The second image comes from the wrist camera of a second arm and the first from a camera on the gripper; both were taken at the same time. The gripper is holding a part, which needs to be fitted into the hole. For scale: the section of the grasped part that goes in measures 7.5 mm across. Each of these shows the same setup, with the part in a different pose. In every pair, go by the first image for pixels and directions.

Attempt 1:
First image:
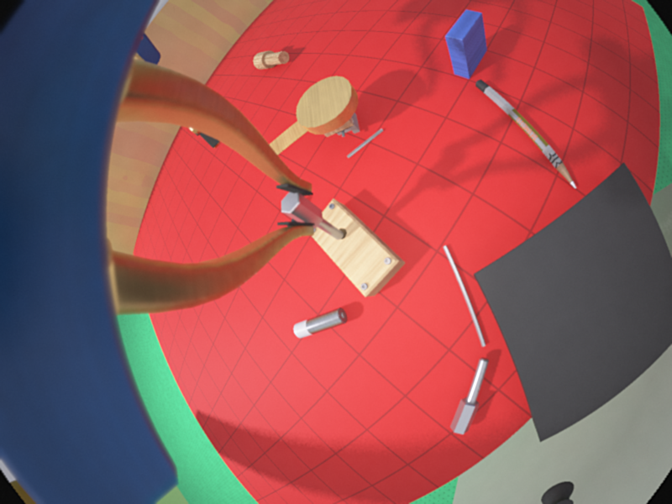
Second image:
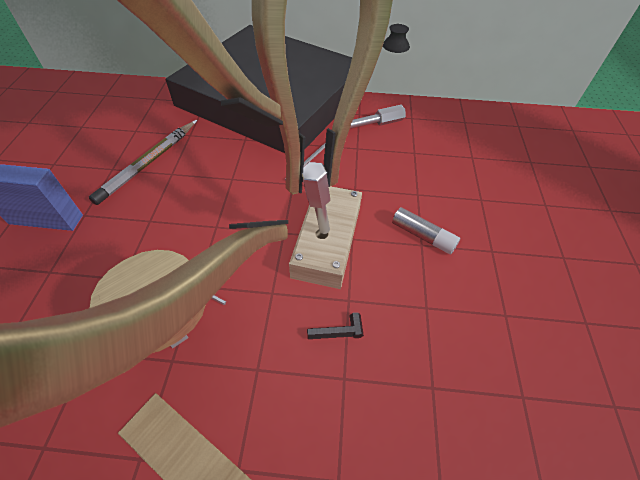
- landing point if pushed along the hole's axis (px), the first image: [341, 236]

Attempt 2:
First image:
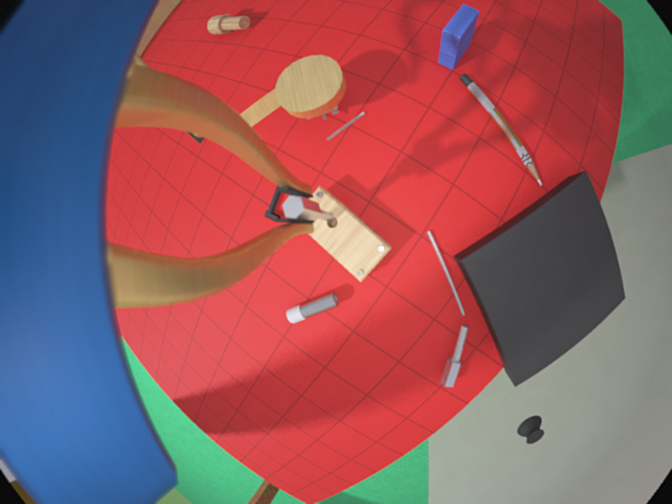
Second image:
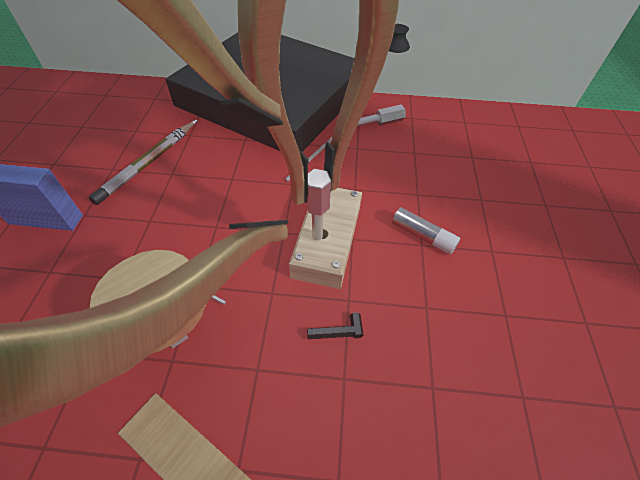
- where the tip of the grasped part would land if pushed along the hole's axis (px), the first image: [330, 217]
